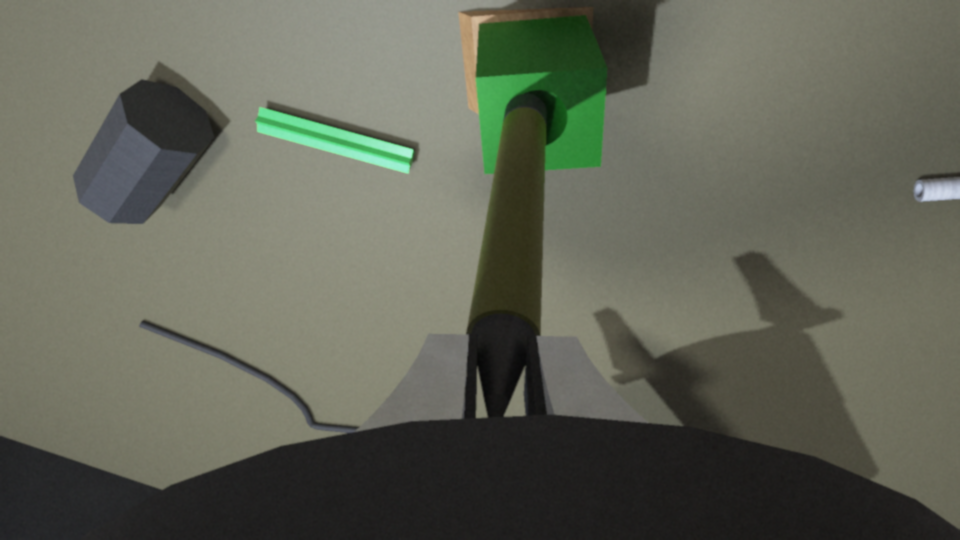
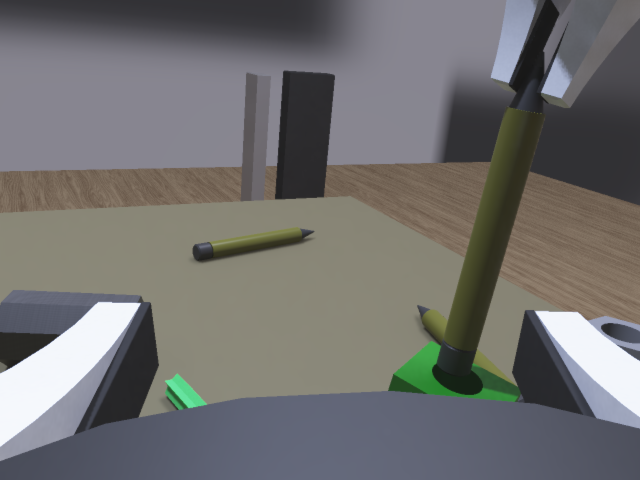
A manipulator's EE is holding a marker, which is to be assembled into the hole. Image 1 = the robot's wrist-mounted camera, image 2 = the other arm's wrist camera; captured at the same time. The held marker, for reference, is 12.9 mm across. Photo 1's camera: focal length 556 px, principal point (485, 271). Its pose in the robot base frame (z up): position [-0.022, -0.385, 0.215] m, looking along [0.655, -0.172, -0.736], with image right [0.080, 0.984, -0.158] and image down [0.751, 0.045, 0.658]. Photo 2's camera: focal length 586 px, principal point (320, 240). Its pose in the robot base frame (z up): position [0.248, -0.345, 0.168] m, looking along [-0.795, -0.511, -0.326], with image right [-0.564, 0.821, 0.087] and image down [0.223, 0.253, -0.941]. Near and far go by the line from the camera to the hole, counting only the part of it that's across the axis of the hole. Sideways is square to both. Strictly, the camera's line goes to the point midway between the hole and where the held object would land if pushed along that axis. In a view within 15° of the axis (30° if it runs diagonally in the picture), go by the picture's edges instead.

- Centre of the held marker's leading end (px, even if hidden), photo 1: (525, 112)
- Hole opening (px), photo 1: (536, 119)
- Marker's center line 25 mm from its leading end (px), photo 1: (522, 149)
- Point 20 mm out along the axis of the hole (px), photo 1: (540, 151)
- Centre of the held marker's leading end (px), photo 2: (452, 368)
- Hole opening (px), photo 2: (457, 377)
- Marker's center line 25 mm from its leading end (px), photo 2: (469, 309)
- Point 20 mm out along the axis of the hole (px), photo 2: (474, 333)
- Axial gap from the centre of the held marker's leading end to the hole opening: 1 mm
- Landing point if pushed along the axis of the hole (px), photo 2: (452, 370)
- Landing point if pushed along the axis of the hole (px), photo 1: (525, 111)

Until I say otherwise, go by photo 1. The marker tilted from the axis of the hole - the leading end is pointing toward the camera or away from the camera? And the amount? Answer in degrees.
Away, 3°

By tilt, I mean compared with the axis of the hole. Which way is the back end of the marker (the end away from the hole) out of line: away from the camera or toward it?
Toward it

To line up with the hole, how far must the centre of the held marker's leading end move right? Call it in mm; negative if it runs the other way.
+3

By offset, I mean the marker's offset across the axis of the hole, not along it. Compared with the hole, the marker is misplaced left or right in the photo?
Left

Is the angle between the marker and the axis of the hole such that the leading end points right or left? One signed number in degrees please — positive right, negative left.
+4

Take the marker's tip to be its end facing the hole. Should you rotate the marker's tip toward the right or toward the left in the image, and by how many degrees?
Toward the left, 4°

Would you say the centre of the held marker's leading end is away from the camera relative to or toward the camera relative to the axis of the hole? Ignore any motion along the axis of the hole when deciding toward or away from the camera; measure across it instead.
Toward

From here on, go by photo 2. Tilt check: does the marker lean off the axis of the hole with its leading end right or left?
Right

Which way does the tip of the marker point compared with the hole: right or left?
Right

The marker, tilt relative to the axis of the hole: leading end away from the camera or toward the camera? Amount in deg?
Toward, 4°

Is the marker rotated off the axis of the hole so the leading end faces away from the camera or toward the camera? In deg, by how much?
Toward, 4°
